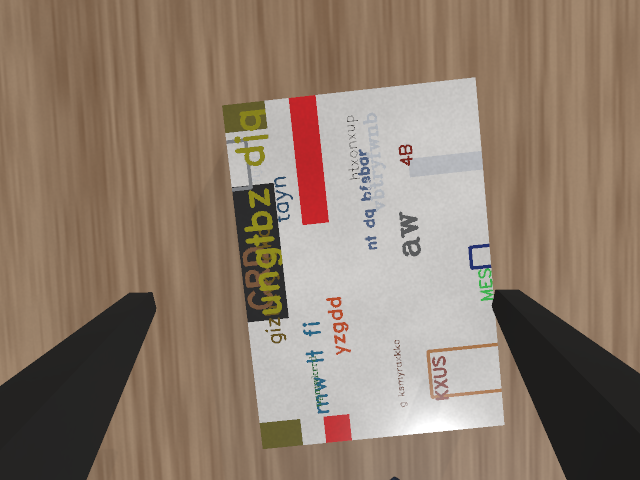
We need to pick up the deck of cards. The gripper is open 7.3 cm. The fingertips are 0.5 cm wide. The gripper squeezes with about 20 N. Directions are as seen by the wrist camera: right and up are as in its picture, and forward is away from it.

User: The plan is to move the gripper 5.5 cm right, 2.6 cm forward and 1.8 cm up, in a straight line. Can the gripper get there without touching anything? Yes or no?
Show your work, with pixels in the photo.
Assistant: Path of the gripper's tip: (323, 298) to (520, 219)
Height above the table: 3.3 cm to 0.6 cm
After 3.4 cm, a finger hits the deck of cards at (282, 259).
Answer: No

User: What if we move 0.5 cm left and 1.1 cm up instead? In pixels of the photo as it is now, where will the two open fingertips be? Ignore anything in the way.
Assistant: (130, 250) and (469, 247)

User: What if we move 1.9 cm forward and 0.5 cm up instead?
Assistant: (184, 270) and (462, 268)
